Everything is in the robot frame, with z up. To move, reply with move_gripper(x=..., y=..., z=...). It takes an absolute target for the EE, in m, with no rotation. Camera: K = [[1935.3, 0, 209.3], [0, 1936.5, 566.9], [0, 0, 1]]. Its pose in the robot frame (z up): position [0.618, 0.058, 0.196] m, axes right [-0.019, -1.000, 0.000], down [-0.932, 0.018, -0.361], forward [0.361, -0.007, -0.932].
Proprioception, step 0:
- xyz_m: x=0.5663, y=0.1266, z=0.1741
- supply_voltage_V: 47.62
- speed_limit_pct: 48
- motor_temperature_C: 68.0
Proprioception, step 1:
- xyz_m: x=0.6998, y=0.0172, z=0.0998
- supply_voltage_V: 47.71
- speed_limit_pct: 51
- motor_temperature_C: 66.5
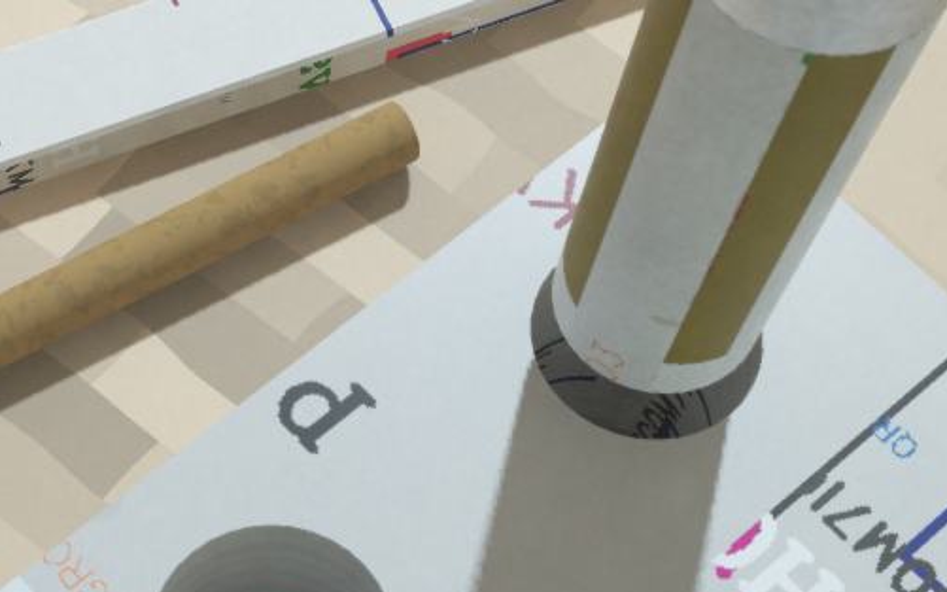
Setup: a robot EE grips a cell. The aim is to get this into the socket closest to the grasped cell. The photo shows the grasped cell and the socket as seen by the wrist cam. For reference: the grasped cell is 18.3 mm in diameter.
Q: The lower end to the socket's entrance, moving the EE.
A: move_gripper(x=0.6998, y=0.0167, z=0.0937)
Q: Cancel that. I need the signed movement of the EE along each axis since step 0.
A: x=0.1335, y=-0.1094, z=-0.0743
